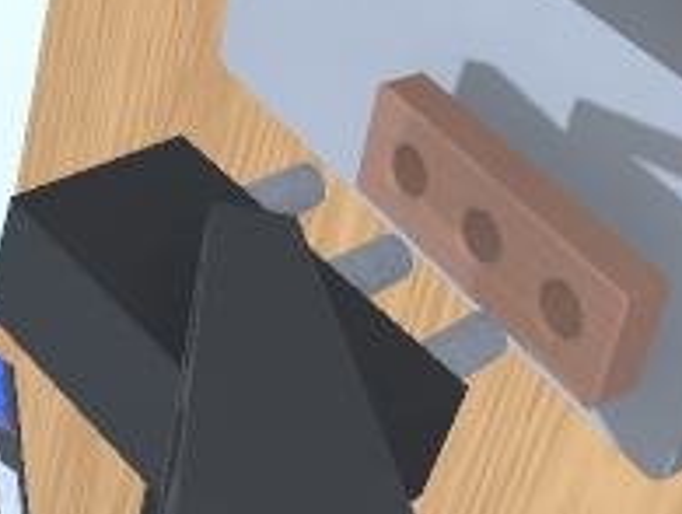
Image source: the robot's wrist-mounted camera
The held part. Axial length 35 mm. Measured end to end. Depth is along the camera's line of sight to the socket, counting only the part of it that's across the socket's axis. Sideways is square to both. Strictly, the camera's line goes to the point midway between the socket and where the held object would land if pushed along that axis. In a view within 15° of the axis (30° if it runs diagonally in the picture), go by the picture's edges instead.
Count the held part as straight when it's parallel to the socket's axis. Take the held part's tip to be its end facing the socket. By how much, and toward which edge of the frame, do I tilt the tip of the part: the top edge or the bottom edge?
6° toward the bottom edge

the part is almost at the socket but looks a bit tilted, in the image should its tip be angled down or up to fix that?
its tip should be angled down.

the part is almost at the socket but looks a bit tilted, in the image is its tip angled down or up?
its tip is angled up.

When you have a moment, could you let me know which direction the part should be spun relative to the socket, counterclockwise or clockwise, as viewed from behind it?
Counterclockwise

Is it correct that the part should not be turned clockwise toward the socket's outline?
Yes

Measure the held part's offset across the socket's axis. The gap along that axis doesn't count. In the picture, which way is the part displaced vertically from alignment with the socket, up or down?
Up

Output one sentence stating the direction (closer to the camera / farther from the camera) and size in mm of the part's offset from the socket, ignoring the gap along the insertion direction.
The part is 3.4 mm closer to the camera.

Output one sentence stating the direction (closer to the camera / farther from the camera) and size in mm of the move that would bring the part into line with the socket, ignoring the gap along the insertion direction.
Move it 3.4 mm farther from the camera.

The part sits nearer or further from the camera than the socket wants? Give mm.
Nearer, 3.4 mm.

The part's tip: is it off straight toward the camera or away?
Away, by 10°.

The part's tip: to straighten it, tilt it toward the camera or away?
Toward, by 10°.

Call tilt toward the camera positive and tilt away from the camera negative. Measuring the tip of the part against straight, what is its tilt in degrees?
-10°
